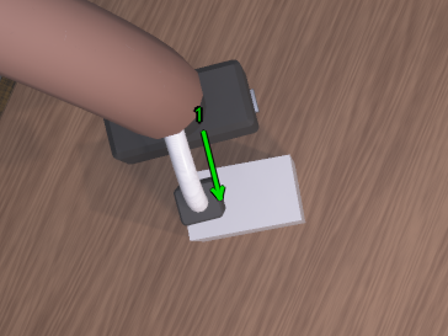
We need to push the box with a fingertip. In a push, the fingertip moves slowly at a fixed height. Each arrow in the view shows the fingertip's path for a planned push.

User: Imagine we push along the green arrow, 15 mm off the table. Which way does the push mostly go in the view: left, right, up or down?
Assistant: down

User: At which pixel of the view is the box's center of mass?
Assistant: (245, 200)

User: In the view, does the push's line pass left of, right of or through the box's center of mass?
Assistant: Left of it

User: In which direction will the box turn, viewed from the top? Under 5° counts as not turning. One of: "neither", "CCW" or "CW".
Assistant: CCW
